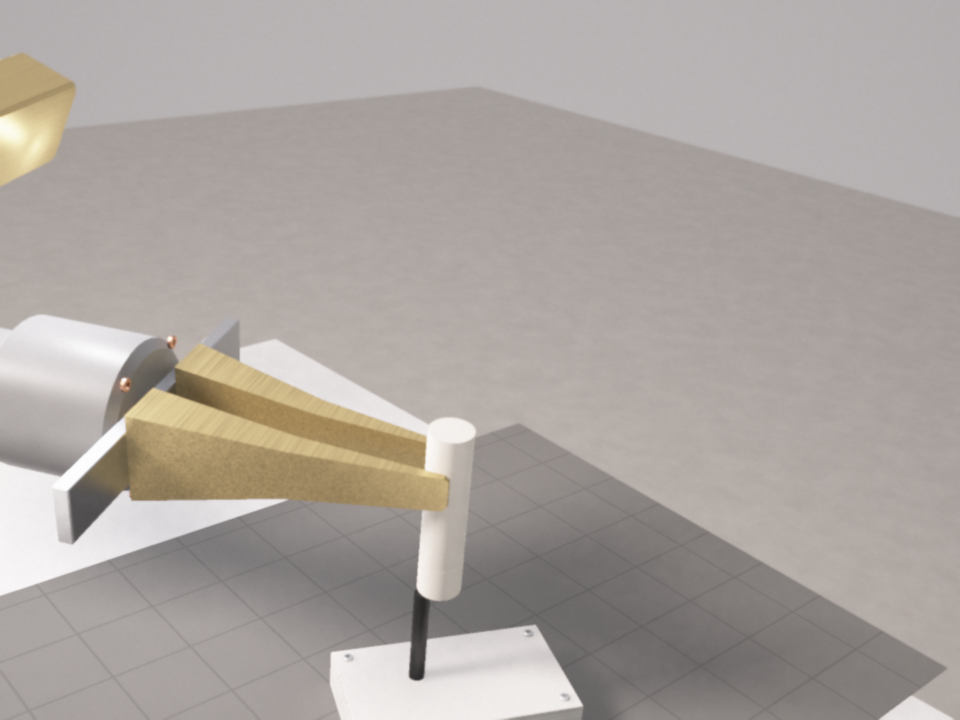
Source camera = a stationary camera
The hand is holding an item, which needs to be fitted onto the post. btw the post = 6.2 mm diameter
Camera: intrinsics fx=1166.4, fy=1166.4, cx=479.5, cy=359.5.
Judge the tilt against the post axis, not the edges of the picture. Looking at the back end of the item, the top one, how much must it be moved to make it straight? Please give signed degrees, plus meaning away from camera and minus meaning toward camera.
+4.6°
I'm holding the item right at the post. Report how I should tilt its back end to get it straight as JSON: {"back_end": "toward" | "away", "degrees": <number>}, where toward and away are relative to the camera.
{"back_end": "away", "degrees": 4.6}
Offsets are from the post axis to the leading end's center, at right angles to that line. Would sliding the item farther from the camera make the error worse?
No
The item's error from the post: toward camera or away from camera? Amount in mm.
Toward camera, 1.6 mm.
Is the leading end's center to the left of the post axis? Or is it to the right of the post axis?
Right
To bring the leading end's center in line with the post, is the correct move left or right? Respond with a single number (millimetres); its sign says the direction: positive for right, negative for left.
-6.0
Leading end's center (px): (439, 587)
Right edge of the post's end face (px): (430, 593)
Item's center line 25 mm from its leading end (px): (443, 532)
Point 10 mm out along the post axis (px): (424, 570)
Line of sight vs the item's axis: 50.7°
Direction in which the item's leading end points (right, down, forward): [-0.08, 0.88, 0.47]
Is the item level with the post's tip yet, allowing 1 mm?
No
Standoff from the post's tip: 4.1 mm
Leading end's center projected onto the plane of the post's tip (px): (438, 596)
